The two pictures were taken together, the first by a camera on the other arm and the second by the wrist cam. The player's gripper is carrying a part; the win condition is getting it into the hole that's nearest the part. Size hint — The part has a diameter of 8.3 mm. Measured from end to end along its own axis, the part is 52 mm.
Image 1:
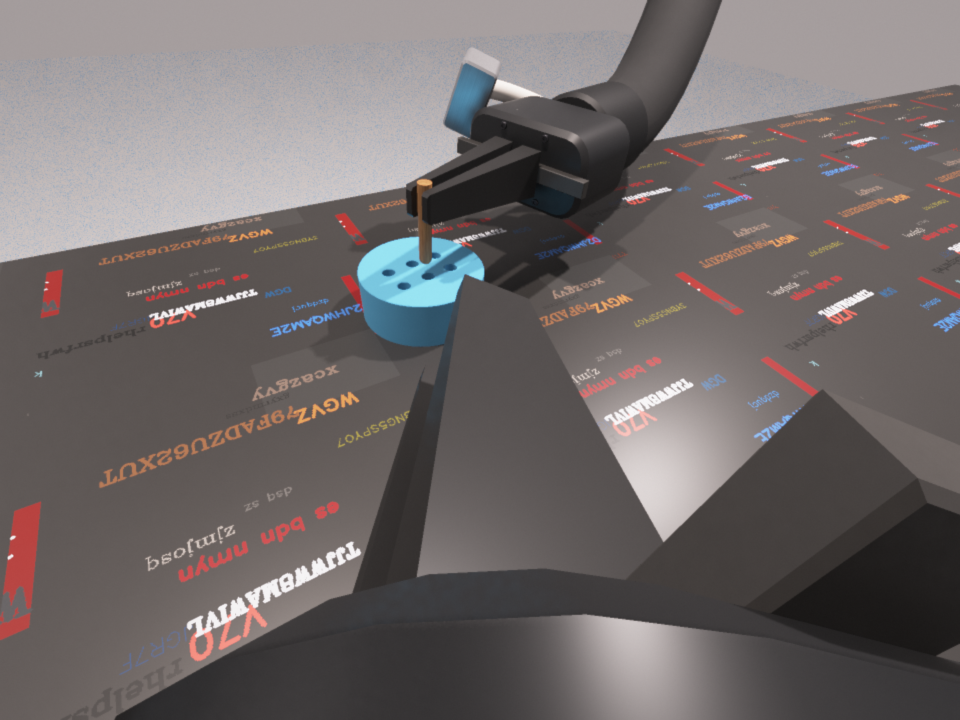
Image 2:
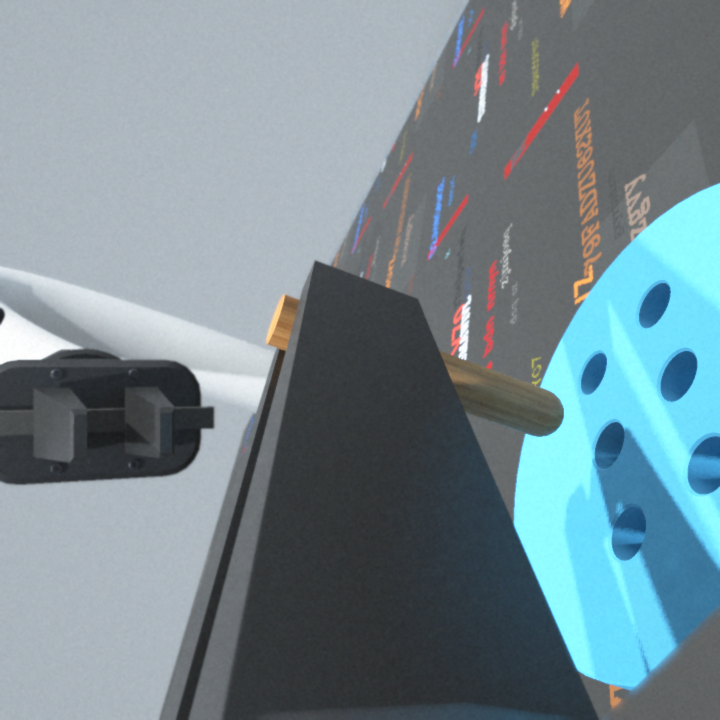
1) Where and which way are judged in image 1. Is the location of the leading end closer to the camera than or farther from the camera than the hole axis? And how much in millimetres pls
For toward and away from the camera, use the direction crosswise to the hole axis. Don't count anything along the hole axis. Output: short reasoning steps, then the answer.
Image 1: leading end at (425, 263), hole at (428, 276)
Image 2: leading end at (559, 419), hole at (607, 444)
Let g be the gap along the axis, d the offset away from image 1's camera, and s the offset to the right in image 1
s ≈ -1.2 mm
In image 1 it looks 7.9 mm out along the axis: 0.83 g + 0.55 d = 7.9
In image 2 it looks 8.6 mm out along the axis: 0.86 g - 0.49 d - 0.14 s = 8.6
Solving: g = 9.7 mm, d = -0.2 mm
Answer: closer, 0.2 mm
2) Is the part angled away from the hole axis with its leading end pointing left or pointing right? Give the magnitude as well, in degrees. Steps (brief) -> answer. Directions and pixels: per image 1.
Leading end at (425, 263)
50 mm back along its center line: (424, 185)
If it were straight, that would be at (422, 185)
The difference has a component of 2.0 px right
At about 1.8 px/mm, that's 2.0 / 1.8 = 1.1 mm
Its back end leans asin(1.1 / 50) = 1° that way, so its leading end points left
Answer: left, 1°
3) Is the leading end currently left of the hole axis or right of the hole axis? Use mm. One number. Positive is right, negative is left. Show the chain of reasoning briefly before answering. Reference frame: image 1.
Leading end at (425, 263), hole at (428, 276)
Gap along the axis ≈ 9.6 mm
Pushed straight in, it lands at (426, 276)
Its miss has a component of 1.9 px left
Scale that way ≈ 1.55 px/mm
Offset = 1.9 / 1.55 = 1.2 mm
Answer: -1.2
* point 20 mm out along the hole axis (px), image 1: (427, 248)
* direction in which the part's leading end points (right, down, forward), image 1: [-0.07, 0.73, 0.68]
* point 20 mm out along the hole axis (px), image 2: (505, 406)
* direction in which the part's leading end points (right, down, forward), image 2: [0.92, 0.32, 0.22]
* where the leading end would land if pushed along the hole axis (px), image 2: (607, 437)
